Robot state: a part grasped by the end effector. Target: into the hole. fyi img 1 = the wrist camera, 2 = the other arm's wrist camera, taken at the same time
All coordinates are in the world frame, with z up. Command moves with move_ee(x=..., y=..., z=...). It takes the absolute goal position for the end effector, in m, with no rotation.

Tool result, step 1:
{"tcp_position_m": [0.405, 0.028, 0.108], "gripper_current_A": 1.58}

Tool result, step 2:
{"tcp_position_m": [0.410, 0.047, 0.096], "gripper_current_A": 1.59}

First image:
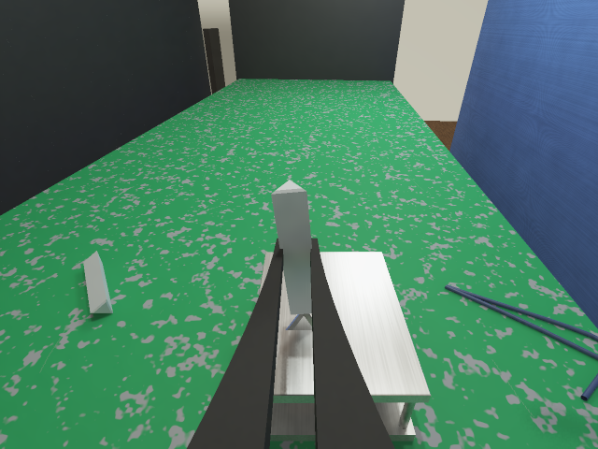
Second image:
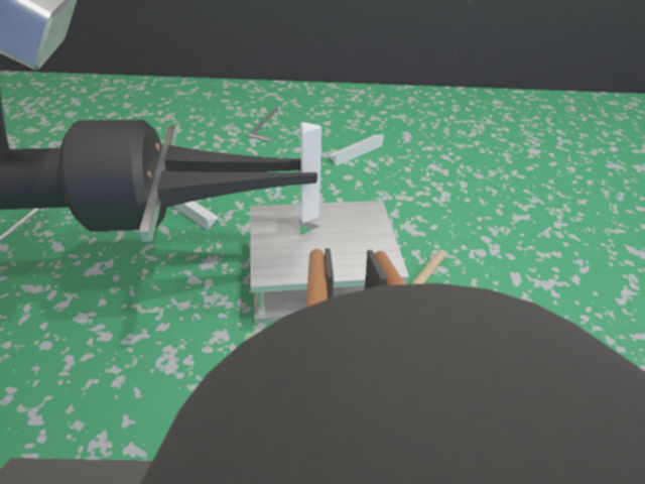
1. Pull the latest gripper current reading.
1.59 A
